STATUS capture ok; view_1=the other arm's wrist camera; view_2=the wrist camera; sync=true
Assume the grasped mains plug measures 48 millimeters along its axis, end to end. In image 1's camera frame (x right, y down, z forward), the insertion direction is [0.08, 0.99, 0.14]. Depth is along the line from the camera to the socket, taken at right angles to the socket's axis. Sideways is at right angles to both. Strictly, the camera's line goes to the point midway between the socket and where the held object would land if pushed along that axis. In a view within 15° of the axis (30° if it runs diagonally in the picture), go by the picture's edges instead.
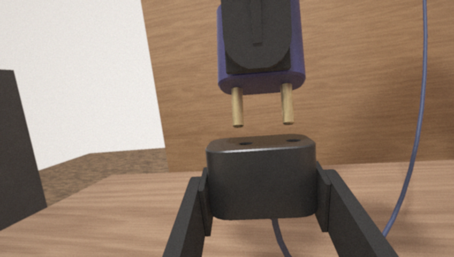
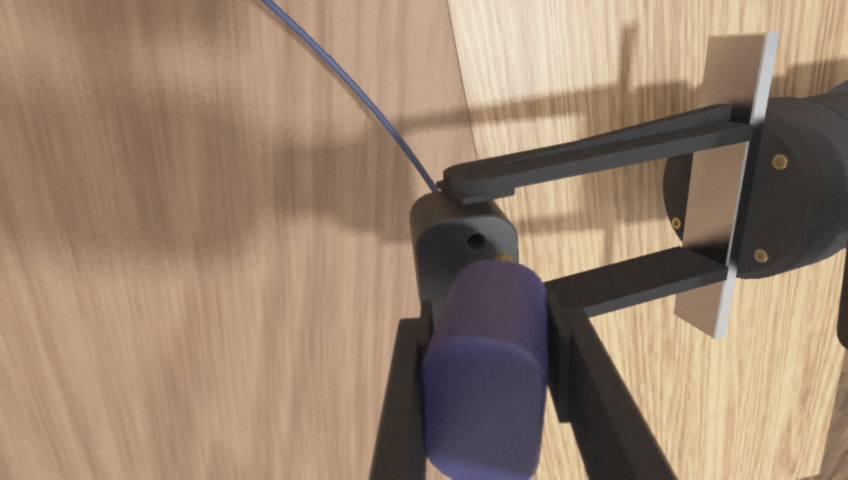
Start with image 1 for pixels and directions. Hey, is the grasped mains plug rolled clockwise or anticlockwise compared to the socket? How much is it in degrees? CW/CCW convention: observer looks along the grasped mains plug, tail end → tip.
Clockwise, 5°
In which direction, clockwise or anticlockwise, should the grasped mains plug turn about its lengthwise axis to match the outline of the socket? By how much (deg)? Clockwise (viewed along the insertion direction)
Anticlockwise, 5°
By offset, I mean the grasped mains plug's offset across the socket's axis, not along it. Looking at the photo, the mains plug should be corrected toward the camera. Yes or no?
No
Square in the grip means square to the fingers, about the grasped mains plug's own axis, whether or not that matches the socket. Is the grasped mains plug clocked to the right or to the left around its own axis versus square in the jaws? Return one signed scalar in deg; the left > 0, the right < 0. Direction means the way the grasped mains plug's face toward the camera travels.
+5
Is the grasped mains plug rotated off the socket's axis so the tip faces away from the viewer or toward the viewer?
Toward
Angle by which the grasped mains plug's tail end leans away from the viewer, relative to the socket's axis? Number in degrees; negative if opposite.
+18
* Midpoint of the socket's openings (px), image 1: [269, 142]
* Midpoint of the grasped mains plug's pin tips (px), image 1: [263, 125]
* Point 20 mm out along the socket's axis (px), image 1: [266, 91]
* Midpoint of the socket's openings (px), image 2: [478, 273]
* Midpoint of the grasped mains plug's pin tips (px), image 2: [502, 292]
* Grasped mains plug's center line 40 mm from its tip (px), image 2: [485, 390]
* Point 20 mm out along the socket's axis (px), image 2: [494, 310]
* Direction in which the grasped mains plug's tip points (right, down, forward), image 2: [0.23, -0.38, 0.90]
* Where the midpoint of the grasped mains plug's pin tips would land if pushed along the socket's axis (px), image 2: [495, 279]
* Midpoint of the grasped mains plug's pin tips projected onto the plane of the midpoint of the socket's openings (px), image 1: [264, 144]
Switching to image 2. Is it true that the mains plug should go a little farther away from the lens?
No
